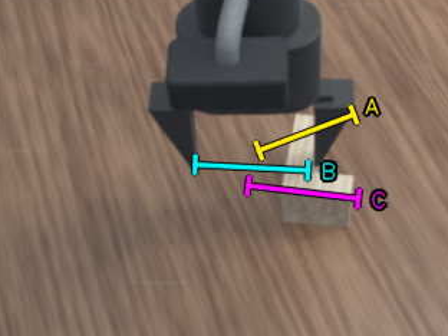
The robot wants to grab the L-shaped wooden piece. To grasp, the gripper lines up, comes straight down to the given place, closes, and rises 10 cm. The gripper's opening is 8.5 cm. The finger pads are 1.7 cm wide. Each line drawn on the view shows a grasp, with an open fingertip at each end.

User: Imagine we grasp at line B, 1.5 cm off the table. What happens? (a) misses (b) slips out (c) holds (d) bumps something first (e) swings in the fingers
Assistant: d
